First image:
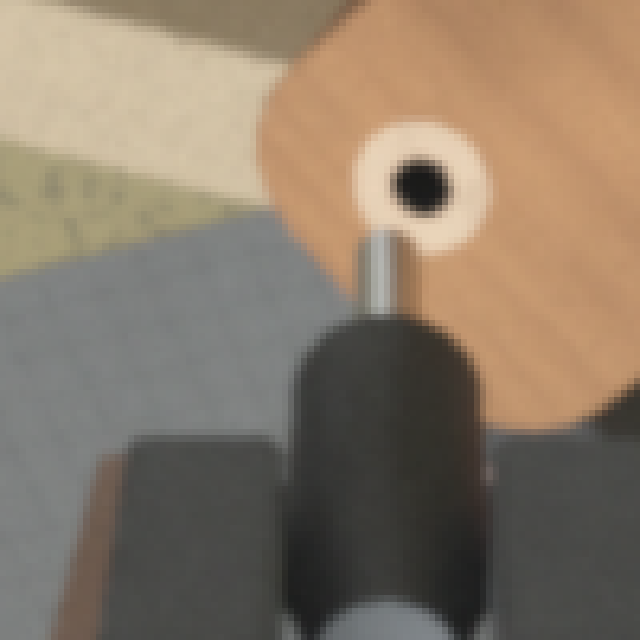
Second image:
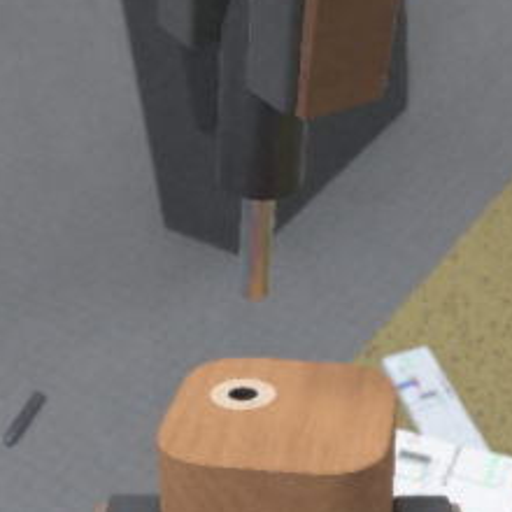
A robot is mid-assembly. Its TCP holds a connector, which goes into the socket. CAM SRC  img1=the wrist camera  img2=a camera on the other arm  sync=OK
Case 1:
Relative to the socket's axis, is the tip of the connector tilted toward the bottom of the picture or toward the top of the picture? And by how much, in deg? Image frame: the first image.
5° up

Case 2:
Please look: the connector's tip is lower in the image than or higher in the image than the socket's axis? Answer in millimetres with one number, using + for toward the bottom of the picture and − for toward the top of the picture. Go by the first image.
-1.2

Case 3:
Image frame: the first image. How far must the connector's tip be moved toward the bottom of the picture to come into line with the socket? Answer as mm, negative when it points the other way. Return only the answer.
1.2

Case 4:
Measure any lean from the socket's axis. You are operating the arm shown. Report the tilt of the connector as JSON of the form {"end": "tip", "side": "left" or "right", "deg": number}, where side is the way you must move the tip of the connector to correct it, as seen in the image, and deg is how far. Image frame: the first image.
{"end": "tip", "side": "right", "deg": 13}

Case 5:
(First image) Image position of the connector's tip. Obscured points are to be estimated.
(388, 253)

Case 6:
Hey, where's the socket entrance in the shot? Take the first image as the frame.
(421, 186)

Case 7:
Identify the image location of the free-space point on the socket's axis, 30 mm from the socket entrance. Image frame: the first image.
(305, 365)

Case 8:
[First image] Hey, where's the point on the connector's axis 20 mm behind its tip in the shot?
(387, 416)

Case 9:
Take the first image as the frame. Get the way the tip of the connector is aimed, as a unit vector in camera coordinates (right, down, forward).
[0.02, -0.35, 0.94]

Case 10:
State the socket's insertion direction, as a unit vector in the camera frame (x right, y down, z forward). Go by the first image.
[0.24, -0.26, 0.93]

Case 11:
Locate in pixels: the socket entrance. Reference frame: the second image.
(242, 394)

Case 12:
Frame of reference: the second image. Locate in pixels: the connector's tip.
(253, 294)

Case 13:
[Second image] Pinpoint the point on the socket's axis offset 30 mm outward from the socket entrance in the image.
(237, 185)

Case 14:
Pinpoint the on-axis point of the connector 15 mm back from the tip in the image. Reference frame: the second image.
(258, 198)

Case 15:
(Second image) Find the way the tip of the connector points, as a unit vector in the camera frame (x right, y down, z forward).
[-0.06, 0.80, 0.60]

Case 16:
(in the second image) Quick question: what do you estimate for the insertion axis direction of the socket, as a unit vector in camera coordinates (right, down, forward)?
[0.01, 0.92, 0.40]

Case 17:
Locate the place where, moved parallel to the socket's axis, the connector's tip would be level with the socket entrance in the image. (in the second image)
(255, 395)

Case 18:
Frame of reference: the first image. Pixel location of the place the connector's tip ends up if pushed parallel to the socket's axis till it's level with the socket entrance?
(440, 171)
